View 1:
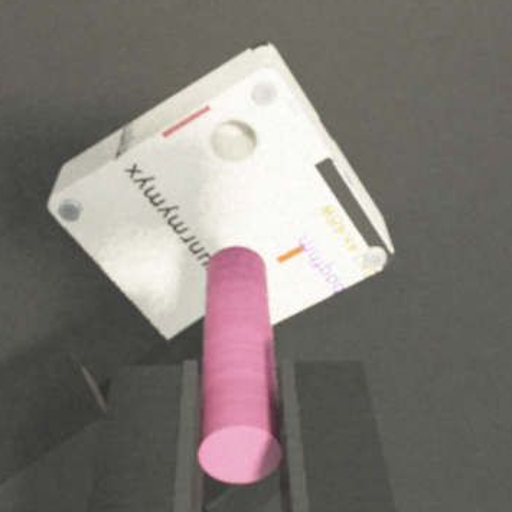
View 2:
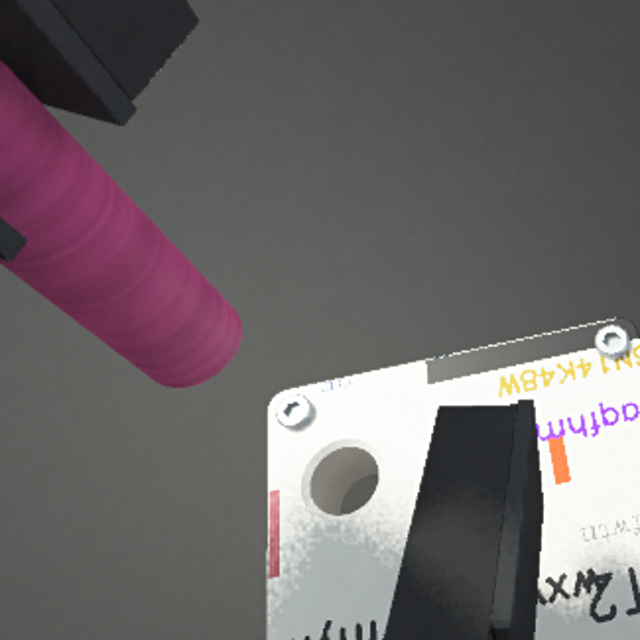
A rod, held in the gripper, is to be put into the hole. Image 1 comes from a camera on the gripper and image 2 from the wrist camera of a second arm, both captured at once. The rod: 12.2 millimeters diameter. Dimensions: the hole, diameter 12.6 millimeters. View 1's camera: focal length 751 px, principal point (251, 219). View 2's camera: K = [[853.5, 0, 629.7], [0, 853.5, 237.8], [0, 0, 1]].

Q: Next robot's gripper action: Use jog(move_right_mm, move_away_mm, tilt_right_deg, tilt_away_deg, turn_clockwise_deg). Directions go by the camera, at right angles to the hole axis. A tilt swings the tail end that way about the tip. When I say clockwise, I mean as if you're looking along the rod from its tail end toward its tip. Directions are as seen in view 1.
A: jog(0.0, 0.1, 0, 0, 0)

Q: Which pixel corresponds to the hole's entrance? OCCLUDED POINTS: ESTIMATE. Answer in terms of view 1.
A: (233, 143)

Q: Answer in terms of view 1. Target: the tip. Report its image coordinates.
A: (236, 270)

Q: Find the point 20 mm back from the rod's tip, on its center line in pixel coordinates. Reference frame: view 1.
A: (238, 336)

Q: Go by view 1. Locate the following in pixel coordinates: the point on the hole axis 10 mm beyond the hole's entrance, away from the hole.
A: (234, 161)

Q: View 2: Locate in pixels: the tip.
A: (192, 341)

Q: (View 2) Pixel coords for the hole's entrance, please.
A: (342, 478)

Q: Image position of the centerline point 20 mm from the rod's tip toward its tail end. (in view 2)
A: (101, 259)

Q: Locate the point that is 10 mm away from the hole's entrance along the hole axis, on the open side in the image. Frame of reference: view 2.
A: (323, 461)

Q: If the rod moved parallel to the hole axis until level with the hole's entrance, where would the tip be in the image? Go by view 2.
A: (342, 478)

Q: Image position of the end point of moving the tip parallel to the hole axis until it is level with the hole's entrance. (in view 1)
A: (233, 143)
